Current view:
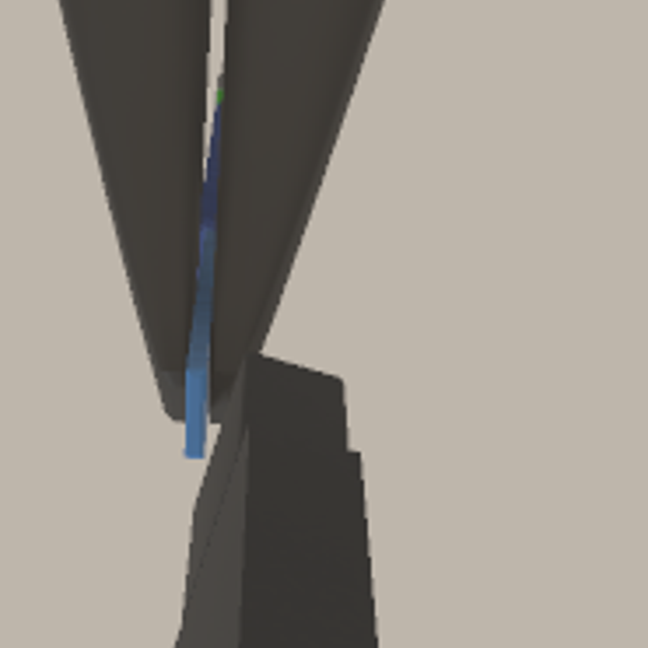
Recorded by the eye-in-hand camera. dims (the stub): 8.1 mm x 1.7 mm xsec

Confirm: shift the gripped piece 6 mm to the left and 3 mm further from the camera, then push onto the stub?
No. Turn the gripped piece 16° anticlockwise, as seen from its tail end. Then make that move, and slide it straight on.

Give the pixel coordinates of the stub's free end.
(195, 415)

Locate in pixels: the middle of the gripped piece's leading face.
(268, 446)

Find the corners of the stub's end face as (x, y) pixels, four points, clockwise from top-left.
(191, 375), (201, 375), (199, 455), (189, 455)

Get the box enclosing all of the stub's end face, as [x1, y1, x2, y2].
[189, 375, 201, 455]

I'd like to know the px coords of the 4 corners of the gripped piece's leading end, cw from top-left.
(246, 348), (346, 377), (289, 541), (191, 513)

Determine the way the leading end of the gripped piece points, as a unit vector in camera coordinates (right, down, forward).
[-0.01, -0.26, 0.96]

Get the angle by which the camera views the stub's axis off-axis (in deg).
23

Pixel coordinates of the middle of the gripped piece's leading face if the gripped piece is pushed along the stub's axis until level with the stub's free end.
(269, 391)
